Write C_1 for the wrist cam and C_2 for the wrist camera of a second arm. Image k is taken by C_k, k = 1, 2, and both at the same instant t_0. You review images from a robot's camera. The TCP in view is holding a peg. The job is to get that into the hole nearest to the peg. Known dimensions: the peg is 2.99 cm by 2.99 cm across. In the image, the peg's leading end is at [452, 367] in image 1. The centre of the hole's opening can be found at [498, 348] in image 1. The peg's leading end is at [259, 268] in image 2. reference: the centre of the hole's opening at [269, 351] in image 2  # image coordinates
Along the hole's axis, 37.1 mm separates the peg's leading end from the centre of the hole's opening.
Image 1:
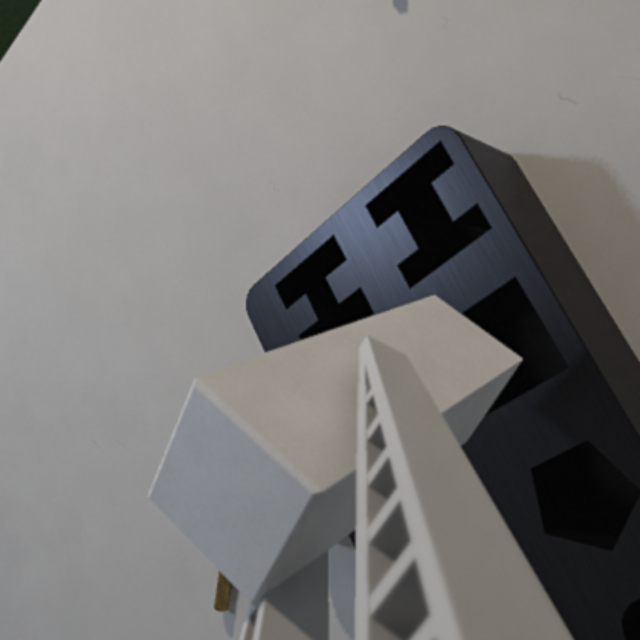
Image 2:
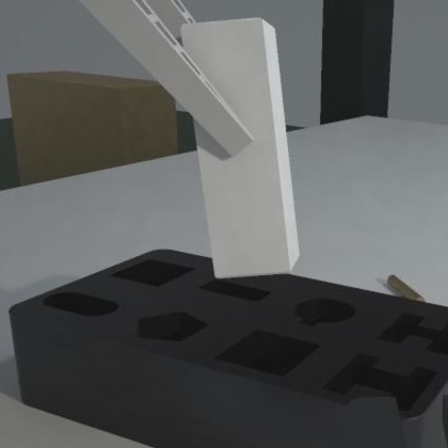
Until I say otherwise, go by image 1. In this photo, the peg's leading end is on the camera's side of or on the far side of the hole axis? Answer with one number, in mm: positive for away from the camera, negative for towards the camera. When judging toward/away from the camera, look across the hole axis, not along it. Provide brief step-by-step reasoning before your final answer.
Image 1: leading end at [452, 367], hole at [498, 348]
Image 2: leading end at [259, 268], hole at [269, 351]
Let g be the gap along the axis, d the offset away from image 1's camera, and s the offset downward in image 1
s ≈ 4.4 mm
In image 1 it looks 13.2 mm out along the axis: 0.4 g + 0.92 d - 0.02 s = 13.2
In image 2 it looks 34.5 mm out along the axis: 0.9 g + 0.25 d + 0.36 s = 34.5
Solving: g = 37.0 mm, d = -1.7 mm
Answer: -1.7

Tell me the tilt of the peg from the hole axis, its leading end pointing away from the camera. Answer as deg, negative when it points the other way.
1

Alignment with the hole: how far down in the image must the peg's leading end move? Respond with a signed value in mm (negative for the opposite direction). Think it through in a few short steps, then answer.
Leading end at [452, 367], hole at [498, 348]
Gap along the axis ≈ 37.1 mm
Pushed straight in, it lands at [505, 361]
Its miss has a component of 13.6 px down in the image
Scale that way ≈ 3.09 px/mm
Offset = 13.6 / 3.09 = 4.4 mm
Answer: -4.4

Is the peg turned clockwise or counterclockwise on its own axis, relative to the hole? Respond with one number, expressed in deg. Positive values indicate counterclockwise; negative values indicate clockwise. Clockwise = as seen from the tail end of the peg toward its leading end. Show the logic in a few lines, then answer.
Across its leading end, its midline runs from [414, 338] to [492, 398]
Matched to the hole, that would run from [425, 326] to [479, 410]
So it's rolled about 23° counterclockwise
Answer: 23

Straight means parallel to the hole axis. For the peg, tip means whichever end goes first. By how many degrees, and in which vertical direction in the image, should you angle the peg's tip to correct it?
10° down

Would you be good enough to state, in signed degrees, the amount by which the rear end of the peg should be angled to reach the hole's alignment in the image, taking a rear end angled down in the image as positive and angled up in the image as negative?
-10°
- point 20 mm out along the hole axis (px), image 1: [471, 350]
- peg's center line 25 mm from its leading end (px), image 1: [411, 390]
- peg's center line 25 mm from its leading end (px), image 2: [252, 208]
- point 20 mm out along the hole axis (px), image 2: [269, 308]
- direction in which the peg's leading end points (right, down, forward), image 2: [0.08, 0.97, 0.24]
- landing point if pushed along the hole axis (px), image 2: [259, 348]
